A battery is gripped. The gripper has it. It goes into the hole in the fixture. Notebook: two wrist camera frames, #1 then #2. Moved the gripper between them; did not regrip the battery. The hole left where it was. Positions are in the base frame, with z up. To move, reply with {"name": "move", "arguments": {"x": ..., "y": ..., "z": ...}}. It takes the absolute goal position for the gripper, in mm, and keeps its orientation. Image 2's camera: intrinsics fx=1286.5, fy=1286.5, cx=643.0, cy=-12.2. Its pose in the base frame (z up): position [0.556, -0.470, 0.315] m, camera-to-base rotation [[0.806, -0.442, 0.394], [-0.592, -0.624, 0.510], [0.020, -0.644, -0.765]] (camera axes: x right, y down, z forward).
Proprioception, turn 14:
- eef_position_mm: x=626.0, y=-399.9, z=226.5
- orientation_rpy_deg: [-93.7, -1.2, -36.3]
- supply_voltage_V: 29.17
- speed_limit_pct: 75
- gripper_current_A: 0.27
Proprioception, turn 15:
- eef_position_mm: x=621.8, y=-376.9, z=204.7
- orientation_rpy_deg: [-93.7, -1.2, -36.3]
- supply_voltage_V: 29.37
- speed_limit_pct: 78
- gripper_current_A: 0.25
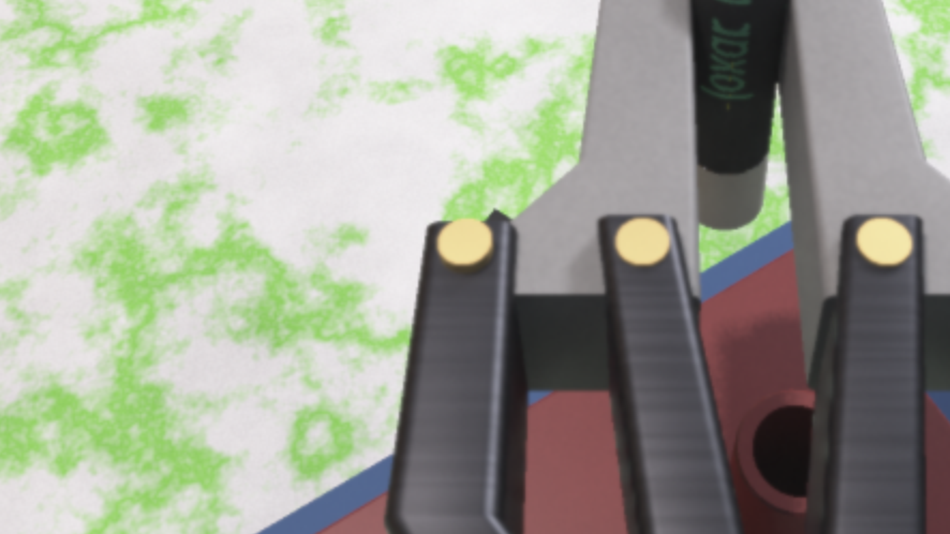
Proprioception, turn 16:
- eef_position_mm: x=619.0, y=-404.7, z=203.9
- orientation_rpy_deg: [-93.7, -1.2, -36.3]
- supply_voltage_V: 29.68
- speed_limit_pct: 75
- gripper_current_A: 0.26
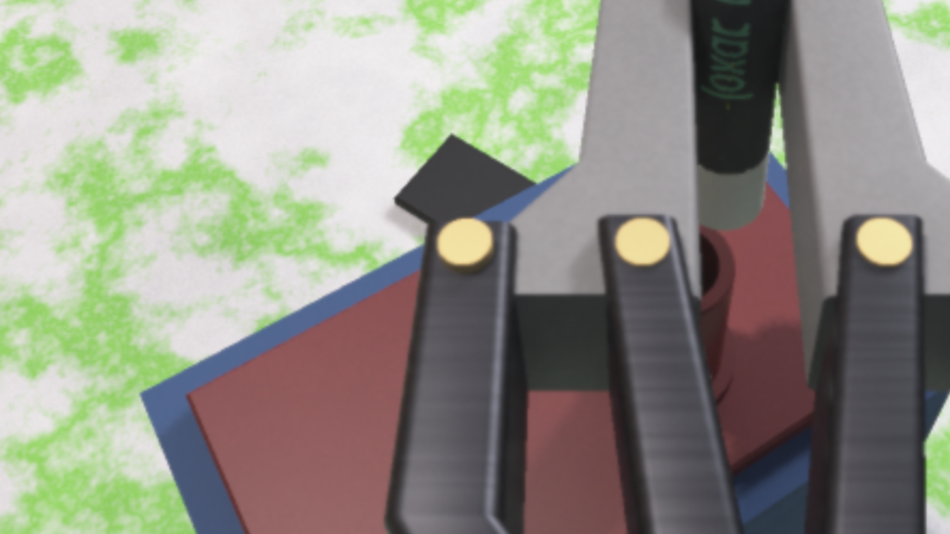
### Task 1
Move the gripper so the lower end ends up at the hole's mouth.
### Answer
{"name": "move", "arguments": {"x": 611.7, "y": -405.2, "z": 194.9}}
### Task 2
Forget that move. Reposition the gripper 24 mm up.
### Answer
{"name": "move", "arguments": {"x": 619.0, "y": -404.7, "z": 227.9}}
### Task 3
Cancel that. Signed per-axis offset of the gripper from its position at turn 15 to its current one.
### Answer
x=-2.8, y=-27.8, z=-0.8
